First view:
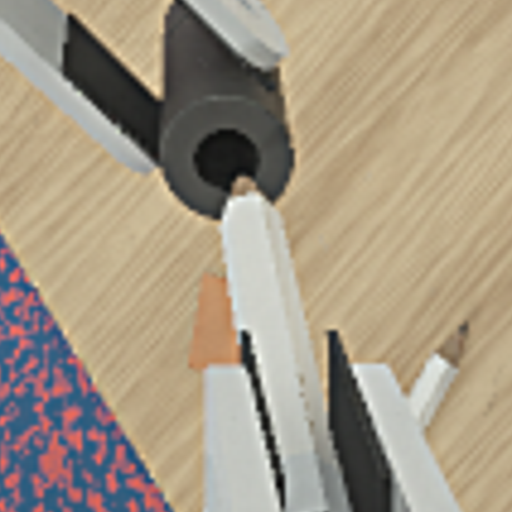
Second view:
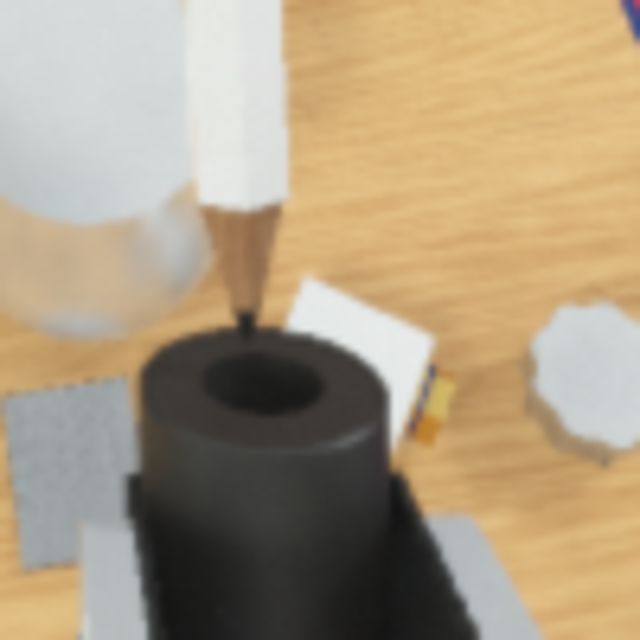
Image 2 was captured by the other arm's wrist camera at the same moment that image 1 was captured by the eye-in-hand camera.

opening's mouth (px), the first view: (226, 159)
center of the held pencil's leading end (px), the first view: (241, 174)
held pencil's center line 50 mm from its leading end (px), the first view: (279, 369)
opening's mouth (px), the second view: (262, 383)
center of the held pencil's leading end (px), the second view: (247, 340)
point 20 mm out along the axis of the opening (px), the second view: (261, 171)
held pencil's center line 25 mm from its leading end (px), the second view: (234, 75)
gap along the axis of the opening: 3 mm
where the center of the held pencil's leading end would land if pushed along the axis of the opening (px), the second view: (247, 370)
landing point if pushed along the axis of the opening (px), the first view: (240, 165)
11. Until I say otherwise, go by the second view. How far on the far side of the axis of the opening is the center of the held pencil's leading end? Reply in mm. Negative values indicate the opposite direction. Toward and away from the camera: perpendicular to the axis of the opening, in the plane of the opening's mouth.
2
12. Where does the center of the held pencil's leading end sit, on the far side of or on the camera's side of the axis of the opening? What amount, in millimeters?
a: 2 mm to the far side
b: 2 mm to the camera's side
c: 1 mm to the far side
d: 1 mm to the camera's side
a
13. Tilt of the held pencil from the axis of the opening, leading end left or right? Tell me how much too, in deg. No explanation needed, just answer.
right, 2°
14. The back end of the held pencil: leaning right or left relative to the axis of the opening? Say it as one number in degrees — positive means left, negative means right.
2
